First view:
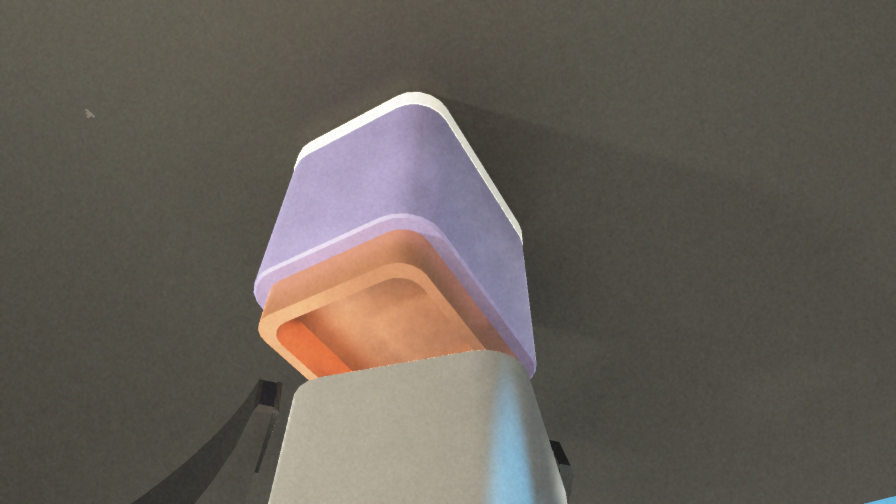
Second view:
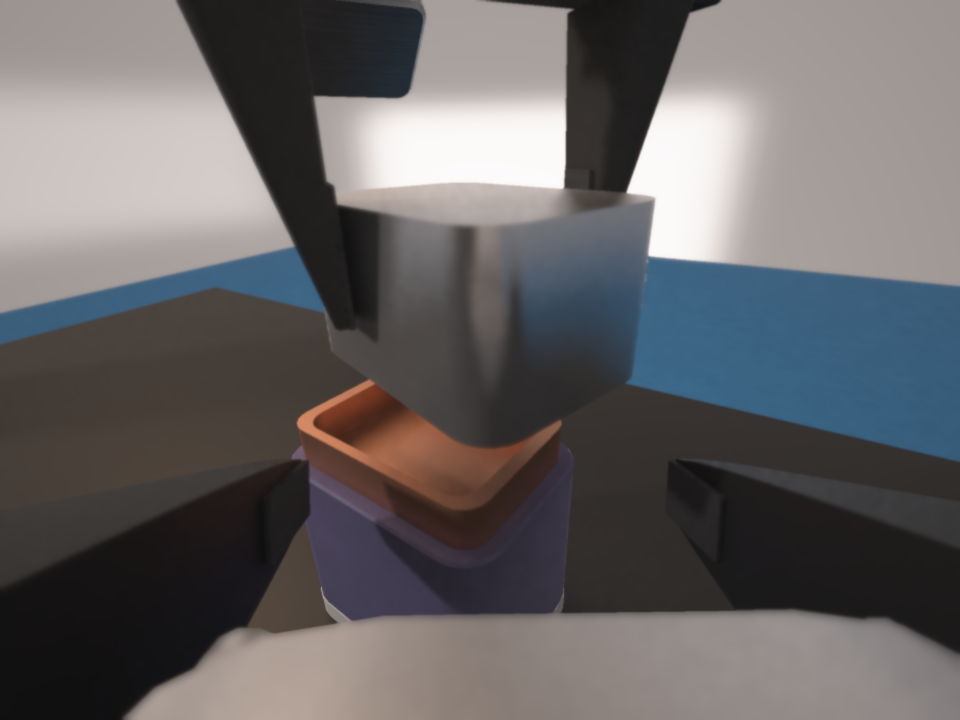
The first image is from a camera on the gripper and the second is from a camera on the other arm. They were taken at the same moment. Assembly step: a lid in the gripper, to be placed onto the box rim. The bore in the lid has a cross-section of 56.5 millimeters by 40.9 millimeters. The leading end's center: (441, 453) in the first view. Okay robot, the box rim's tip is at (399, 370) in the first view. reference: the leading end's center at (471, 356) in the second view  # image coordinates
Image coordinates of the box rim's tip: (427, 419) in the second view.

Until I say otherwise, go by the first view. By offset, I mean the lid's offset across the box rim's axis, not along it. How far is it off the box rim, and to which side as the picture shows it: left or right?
9.8 mm to the right
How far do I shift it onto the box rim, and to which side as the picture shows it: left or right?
9.8 mm to the left
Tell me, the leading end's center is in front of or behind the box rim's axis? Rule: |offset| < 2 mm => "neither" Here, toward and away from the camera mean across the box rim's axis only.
Behind
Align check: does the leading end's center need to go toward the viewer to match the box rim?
Yes
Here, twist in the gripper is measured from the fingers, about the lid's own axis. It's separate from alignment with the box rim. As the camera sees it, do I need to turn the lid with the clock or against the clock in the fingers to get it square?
with
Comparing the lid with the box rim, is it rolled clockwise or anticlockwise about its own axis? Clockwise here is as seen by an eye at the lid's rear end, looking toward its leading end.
Clockwise
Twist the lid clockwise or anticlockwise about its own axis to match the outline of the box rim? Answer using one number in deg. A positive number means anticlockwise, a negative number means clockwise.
14
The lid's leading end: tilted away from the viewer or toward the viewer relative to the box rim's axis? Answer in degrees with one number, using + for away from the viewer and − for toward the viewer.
0
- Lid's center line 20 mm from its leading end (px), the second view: (468, 267)
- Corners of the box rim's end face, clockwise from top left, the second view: (286, 422), (403, 361), (570, 417), (470, 519)
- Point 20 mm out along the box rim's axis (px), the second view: (421, 342)
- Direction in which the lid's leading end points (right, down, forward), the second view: [0.02, 0.90, 0.43]
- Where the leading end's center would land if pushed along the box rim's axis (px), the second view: (473, 421)
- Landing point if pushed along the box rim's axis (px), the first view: (443, 386)
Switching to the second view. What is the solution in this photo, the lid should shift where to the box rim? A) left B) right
A
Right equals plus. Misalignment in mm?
10.8 mm
